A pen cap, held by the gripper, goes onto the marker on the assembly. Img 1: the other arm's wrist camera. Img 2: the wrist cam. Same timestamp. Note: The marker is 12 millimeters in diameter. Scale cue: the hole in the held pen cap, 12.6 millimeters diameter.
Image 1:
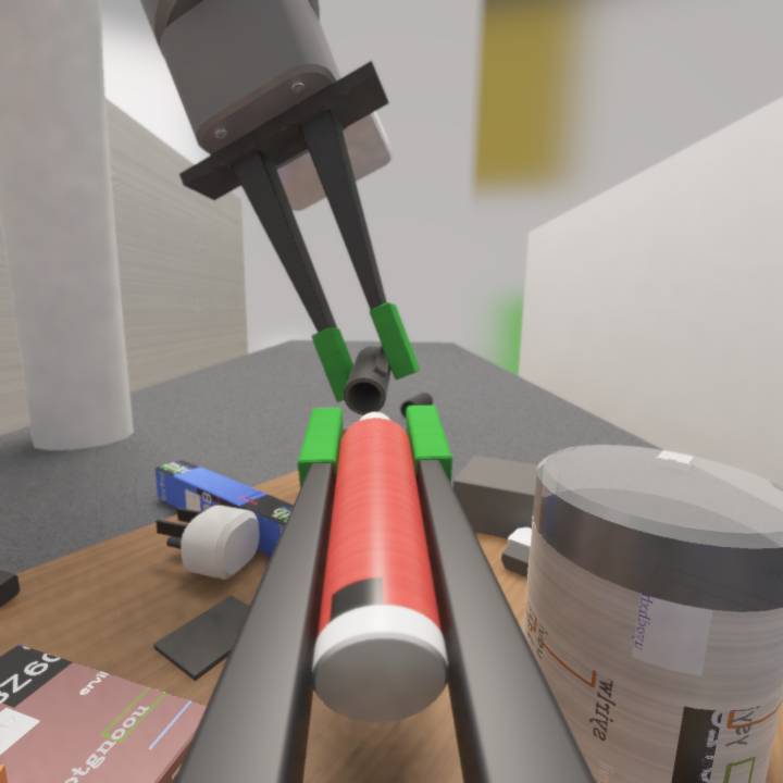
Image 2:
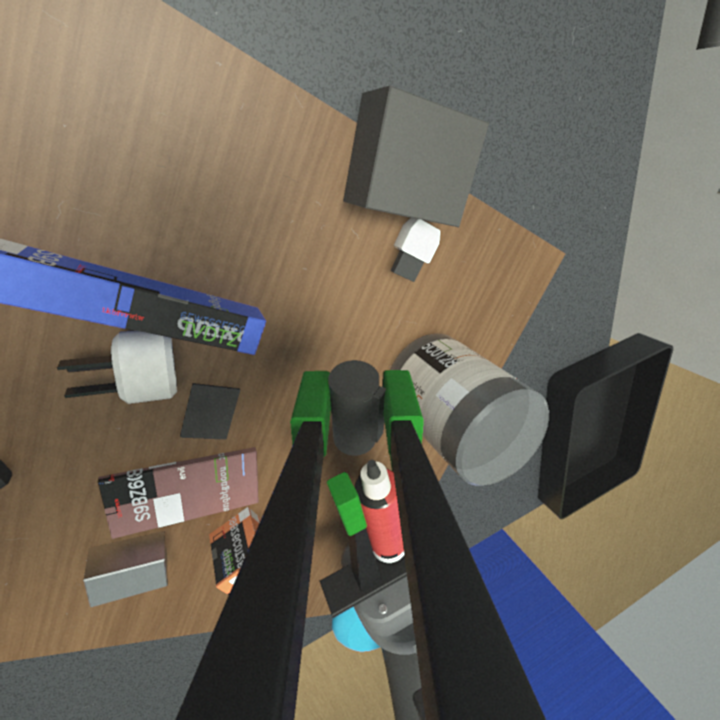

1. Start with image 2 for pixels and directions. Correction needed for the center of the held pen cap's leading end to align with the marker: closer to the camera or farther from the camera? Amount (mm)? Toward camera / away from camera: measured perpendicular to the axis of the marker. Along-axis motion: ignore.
0.9 mm closer

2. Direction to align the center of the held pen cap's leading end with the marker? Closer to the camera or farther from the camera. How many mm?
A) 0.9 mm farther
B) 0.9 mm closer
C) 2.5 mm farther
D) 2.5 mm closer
B

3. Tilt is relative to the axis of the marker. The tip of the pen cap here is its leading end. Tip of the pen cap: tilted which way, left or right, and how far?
7° to the left

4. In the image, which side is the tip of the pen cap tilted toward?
Left

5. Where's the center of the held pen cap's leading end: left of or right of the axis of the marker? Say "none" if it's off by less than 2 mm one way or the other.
Left

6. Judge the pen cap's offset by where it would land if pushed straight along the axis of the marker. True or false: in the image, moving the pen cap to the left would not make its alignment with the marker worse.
False
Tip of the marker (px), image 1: [374, 416]
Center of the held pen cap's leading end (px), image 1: [364, 397]
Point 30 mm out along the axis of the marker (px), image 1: [373, 381]
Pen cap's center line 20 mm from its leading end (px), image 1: [370, 374]
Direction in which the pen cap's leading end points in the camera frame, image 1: [-0.07, 0.45, -0.89]
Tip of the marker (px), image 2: [371, 463]
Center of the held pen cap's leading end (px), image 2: [355, 436]
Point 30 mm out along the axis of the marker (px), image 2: [362, 419]
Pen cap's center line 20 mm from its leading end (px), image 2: [354, 403]
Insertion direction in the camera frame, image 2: [0.13, 0.69, 0.71]
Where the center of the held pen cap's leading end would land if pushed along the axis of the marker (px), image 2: [361, 463]
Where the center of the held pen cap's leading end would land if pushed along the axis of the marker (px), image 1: [363, 421]
